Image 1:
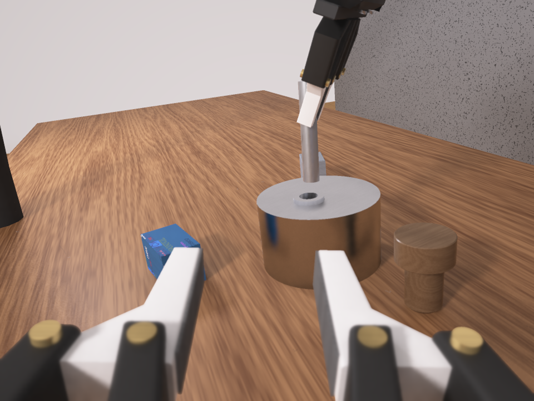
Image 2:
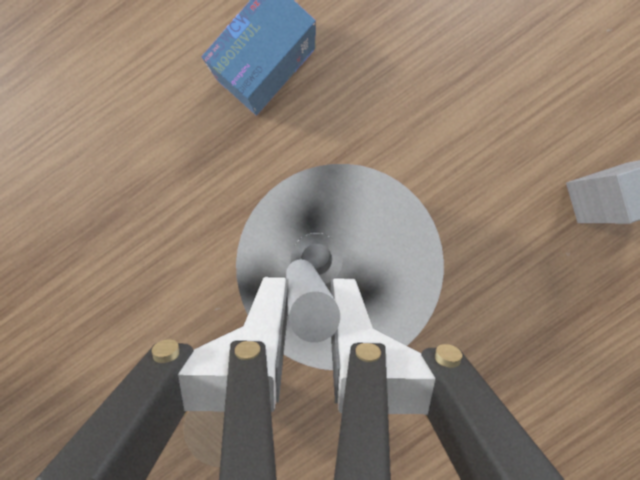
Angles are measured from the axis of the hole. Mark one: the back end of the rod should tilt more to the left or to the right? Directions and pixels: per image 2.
left

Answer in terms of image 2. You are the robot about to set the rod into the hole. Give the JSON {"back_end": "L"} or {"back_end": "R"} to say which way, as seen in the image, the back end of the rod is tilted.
{"back_end": "R"}

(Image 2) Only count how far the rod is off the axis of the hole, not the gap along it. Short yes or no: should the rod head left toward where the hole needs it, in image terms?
No

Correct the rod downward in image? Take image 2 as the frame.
No

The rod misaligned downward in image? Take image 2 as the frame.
Yes

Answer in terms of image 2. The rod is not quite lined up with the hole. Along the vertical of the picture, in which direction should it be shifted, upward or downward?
Upward
